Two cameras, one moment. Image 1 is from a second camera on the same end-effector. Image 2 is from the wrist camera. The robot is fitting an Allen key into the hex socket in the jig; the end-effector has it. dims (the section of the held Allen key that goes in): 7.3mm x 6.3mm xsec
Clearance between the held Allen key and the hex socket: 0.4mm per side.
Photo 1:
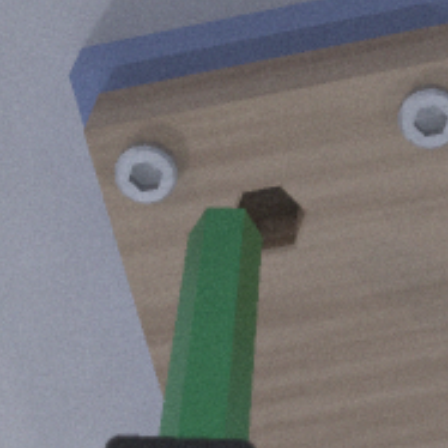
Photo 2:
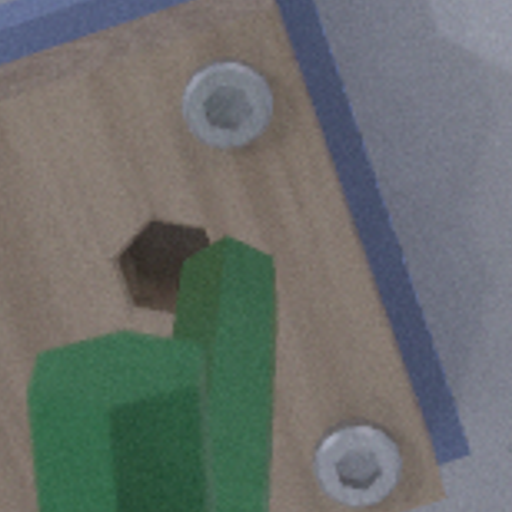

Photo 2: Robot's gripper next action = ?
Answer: Tilt the Allen key's tail end 4° right, pivoting on its leading end. Twist it 15° counterclockwise, as seen from its tail end. Shift the Allen key 4.3 mm left and 3.9 mm farther from the camera. Then slide it straight in.
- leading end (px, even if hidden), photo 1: (225, 233)
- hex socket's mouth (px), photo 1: (268, 220)
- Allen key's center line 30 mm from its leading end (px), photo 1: (207, 406)
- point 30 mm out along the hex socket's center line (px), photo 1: (252, 356)
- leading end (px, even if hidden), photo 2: (230, 281)
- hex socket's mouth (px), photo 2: (170, 270)
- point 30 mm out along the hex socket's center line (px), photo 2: (170, 434)
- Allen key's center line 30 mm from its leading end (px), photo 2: (212, 479)
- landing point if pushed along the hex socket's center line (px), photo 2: (225, 219)
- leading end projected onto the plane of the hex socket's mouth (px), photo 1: (234, 180)
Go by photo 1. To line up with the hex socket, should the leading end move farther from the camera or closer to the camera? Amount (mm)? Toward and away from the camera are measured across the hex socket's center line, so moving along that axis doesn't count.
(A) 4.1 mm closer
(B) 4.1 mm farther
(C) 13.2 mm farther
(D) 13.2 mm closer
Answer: B
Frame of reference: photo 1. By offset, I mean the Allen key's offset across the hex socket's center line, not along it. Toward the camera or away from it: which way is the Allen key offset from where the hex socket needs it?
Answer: Toward
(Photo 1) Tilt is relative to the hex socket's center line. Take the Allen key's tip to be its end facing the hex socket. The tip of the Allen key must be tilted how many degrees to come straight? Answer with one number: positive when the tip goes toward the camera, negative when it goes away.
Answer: -4°
